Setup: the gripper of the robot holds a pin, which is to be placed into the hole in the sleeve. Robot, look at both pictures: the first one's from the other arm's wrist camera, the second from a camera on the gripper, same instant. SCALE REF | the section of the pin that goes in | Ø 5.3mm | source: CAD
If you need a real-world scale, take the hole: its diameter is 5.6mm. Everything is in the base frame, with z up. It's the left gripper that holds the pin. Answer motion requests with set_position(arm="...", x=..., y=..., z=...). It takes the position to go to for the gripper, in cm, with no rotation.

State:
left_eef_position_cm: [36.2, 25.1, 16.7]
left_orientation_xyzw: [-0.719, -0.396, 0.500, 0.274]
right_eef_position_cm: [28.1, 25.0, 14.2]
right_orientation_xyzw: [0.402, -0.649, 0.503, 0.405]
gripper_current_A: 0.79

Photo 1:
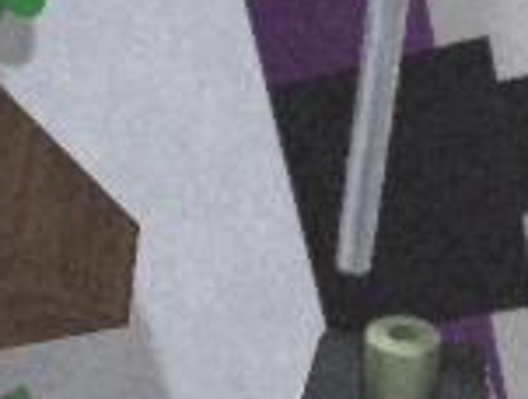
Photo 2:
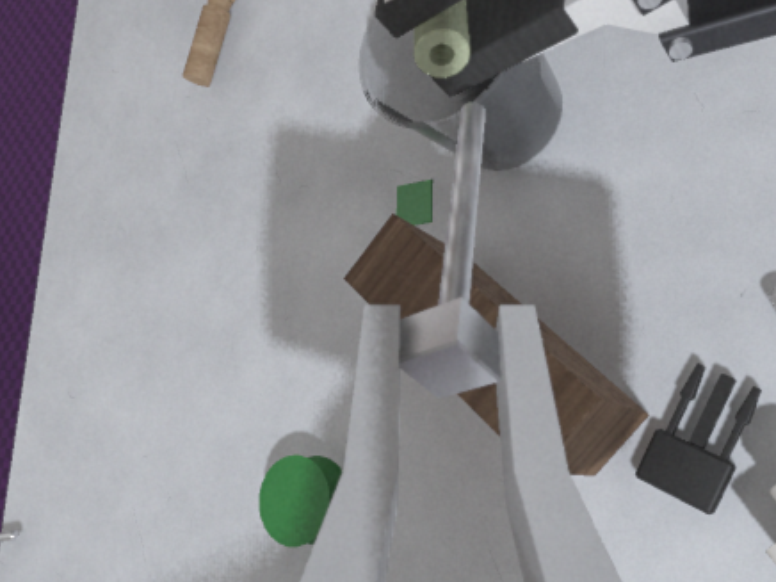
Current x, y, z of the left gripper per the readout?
[36.2, 25.1, 16.7]
